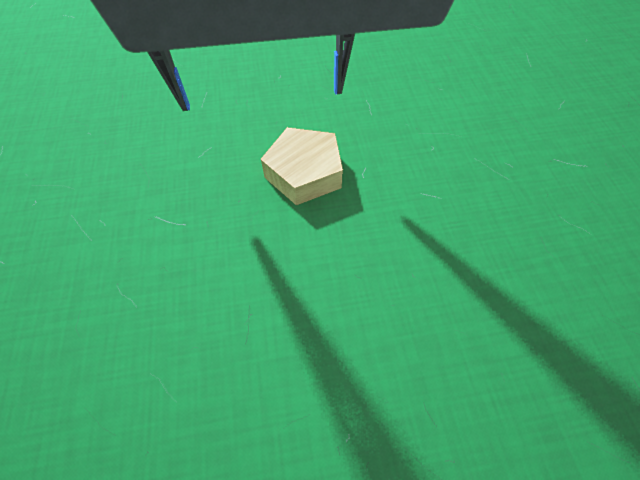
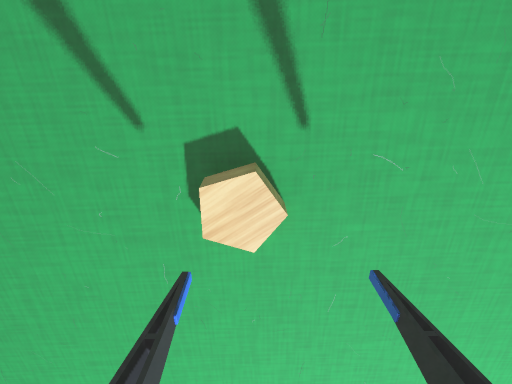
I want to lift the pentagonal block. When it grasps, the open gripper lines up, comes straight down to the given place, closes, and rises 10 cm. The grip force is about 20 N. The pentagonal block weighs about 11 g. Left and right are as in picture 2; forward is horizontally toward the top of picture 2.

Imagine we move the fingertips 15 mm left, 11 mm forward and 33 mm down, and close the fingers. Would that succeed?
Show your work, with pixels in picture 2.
Open fingertips: (173, 210) and (314, 209)
Their height above the table: 9 mm
Way in: clear.
The fingers overlap it by 5 mm from their tips.
Width at the pads: 40 mm
Once gripped, the pads press on it head-on.
Weight: about 11 g
Center of mass: (240, 207), 3 mm horizontally from the middle of where it's gripped
The pads can hold that.
Answer: Yes.

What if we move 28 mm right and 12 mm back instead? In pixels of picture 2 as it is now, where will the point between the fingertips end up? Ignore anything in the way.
(348, 297)

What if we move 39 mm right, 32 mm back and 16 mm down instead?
(352, 302)
